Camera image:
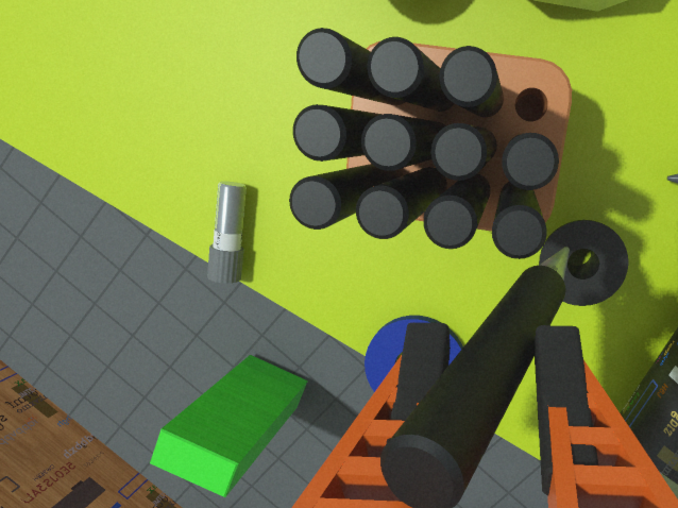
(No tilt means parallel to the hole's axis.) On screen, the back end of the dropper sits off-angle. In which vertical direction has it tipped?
Down
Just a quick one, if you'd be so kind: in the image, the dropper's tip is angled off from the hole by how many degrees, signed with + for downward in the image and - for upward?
-5°
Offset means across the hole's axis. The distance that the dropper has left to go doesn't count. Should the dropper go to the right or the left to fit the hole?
It should go to the left.
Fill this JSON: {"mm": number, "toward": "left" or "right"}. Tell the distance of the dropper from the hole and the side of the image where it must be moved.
{"mm": 10.1, "toward": "left"}
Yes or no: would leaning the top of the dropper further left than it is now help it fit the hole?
no
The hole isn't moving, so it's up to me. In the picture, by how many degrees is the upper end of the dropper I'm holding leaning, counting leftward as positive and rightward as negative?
15°
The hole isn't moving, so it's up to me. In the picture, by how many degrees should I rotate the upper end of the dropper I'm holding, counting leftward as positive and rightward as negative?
-15°
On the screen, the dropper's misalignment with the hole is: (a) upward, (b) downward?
(b) downward
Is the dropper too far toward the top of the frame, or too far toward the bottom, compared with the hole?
Too far toward the bottom
